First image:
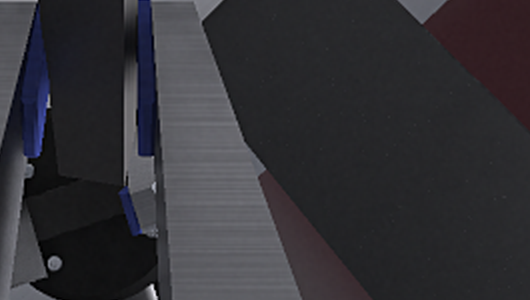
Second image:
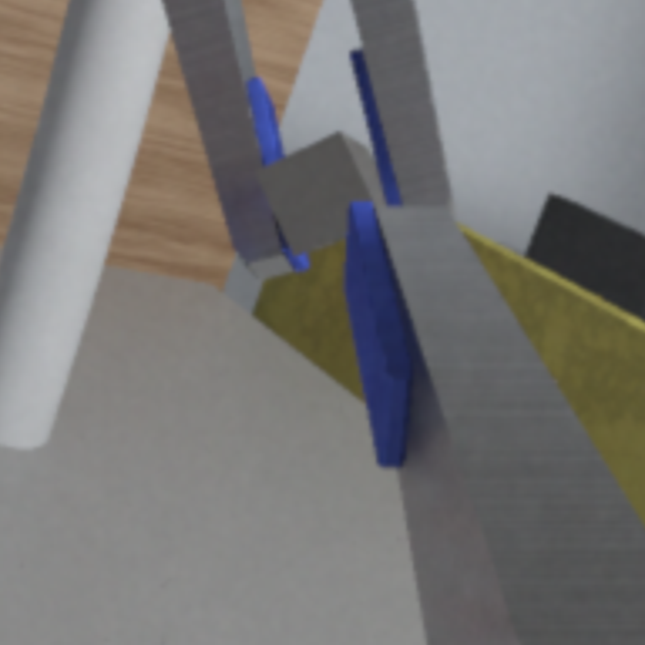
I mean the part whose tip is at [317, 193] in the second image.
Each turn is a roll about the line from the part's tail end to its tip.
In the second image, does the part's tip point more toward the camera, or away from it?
toward
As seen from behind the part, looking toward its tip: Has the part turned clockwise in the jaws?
yes
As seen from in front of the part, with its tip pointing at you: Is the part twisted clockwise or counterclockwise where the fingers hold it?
counterclockwise
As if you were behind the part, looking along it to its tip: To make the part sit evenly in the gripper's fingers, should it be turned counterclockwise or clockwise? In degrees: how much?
10 degrees counterclockwise
